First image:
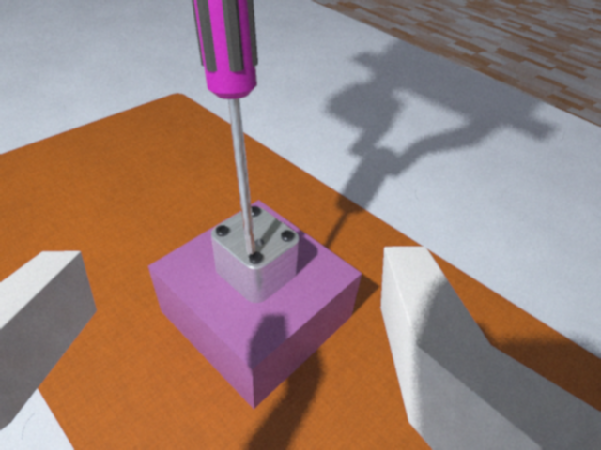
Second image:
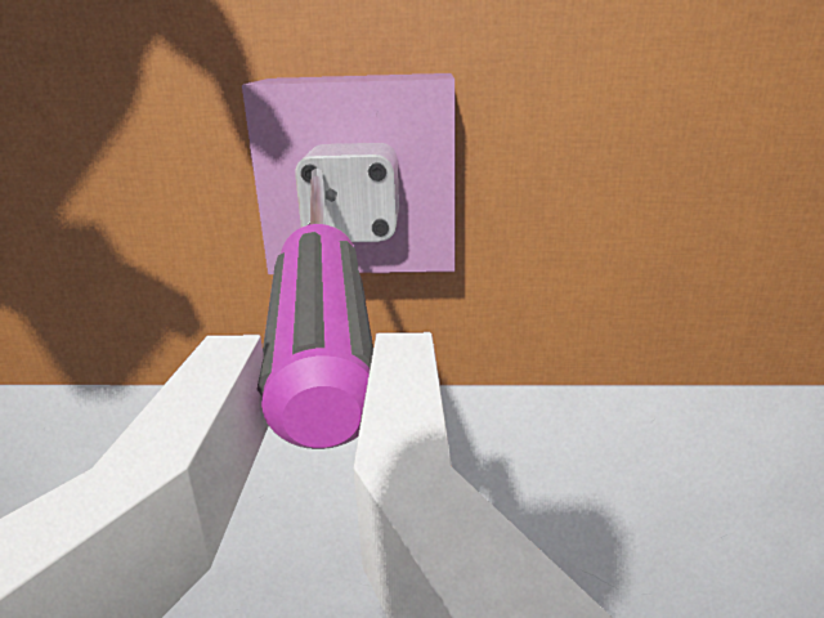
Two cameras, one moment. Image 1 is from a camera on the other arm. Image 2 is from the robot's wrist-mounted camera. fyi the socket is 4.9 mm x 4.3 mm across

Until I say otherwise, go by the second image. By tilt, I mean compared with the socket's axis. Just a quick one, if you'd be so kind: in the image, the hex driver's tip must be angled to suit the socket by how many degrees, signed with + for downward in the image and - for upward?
+4°
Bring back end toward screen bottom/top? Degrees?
Toward screen top, 4°
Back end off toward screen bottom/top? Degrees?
Toward screen bottom, 4°
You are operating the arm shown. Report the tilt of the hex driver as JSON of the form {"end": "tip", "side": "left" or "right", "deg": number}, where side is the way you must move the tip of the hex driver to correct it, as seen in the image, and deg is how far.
{"end": "tip", "side": "right", "deg": 10}
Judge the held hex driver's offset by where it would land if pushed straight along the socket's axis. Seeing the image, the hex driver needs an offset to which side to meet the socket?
The right
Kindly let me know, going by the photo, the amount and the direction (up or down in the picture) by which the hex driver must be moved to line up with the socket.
Down, 8.0 mm
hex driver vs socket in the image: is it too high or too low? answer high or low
high
